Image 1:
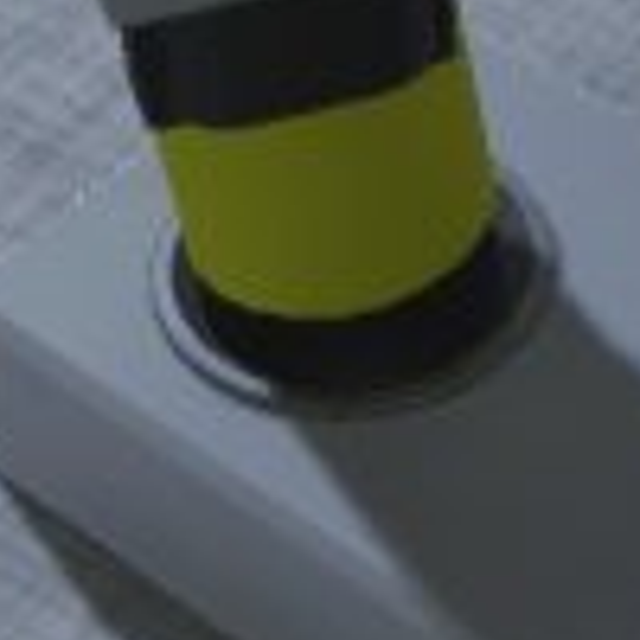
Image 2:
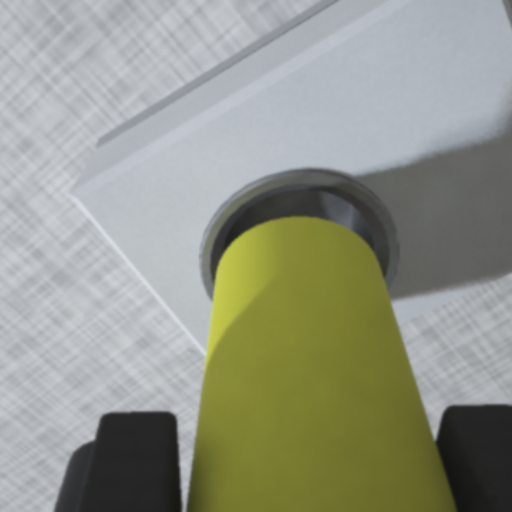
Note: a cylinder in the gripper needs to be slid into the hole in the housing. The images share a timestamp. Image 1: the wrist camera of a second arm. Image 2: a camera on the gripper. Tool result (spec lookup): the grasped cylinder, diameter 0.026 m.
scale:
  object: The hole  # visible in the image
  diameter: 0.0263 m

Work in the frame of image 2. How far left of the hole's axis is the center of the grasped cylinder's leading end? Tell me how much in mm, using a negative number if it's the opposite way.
0.9
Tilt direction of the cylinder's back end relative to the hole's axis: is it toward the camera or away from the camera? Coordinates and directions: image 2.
away
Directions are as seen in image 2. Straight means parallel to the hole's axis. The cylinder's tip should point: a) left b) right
a
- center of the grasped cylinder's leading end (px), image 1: (343, 225)
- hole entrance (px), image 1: (351, 259)
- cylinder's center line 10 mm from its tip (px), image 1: (320, 133)
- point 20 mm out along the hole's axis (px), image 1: (332, 78)
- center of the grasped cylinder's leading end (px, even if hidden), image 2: (296, 276)
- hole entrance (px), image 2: (299, 264)
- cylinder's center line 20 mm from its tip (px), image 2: (305, 381)
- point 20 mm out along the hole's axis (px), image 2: (322, 352)
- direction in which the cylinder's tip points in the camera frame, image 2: [0.05, -0.49, 0.87]
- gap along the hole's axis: 3.1 mm
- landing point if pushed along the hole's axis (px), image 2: (294, 265)
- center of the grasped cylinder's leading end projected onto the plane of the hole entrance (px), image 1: (346, 251)
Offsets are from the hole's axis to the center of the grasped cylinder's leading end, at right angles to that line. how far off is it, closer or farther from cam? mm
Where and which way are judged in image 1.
farther, 0.9 mm
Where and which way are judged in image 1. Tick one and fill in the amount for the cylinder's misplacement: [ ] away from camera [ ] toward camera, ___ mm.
Away from camera, 0.9 mm
